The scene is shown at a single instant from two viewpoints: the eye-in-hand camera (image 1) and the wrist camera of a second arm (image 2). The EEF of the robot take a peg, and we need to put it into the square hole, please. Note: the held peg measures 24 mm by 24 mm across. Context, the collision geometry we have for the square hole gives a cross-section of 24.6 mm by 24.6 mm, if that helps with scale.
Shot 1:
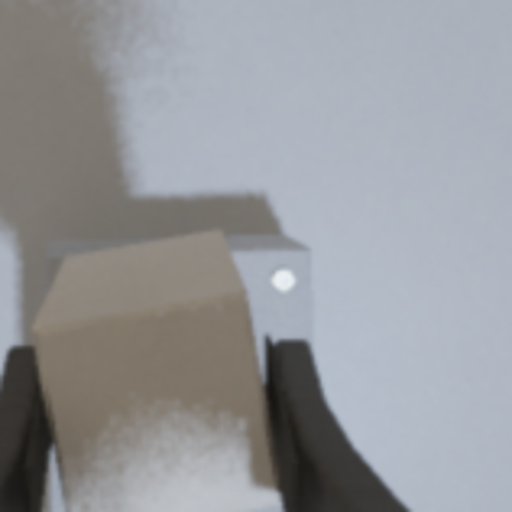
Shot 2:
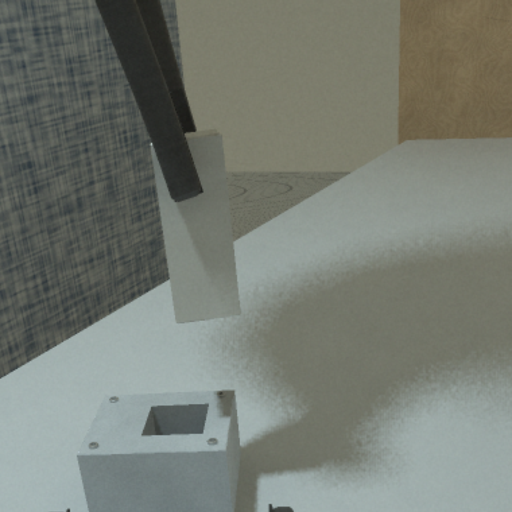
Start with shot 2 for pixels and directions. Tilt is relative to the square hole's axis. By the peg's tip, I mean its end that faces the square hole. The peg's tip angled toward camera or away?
toward

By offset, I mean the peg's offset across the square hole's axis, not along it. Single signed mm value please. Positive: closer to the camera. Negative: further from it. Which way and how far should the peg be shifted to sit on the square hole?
4

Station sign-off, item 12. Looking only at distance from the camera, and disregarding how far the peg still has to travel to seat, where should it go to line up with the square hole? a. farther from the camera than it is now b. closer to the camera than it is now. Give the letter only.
b

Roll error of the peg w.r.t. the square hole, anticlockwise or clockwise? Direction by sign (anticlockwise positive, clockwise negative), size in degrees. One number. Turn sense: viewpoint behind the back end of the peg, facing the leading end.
9

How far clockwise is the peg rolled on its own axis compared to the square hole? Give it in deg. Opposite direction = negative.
-9

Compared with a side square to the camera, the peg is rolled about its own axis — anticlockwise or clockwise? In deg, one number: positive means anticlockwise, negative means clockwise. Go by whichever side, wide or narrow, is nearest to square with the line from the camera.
1

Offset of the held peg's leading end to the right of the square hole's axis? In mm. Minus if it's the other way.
17

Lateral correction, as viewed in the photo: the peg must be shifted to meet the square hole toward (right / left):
Left

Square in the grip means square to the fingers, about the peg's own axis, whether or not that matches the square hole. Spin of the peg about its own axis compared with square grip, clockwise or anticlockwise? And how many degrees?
9 degrees anticlockwise
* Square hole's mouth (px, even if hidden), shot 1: x=180, y=373
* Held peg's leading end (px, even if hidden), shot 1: x=157, y=319
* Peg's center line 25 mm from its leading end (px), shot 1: x=157, y=350
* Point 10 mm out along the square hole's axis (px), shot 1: x=184, y=384
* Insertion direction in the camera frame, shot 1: [-0.08, -0.02, 1.00]
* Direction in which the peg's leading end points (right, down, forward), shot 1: [-0.02, -0.04, 1.00]
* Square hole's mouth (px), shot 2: x=176, y=419
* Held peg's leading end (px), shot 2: x=207, y=311
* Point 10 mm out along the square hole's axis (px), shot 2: x=173, y=397
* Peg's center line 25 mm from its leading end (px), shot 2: x=198, y=246
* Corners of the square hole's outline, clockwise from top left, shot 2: x=151, y=406, x=209, y=403, x=203, y=433, x=141, y=435
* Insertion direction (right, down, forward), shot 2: [0.12, 0.88, 0.46]
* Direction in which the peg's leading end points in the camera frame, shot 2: [0.13, 0.91, 0.40]
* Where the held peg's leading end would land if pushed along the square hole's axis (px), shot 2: x=217, y=409
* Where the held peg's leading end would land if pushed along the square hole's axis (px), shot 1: x=141, y=285

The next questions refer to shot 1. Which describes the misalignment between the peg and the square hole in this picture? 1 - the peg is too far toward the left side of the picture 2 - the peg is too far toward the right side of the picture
1

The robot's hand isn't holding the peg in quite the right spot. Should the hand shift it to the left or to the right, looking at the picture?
It should shift it to the right.
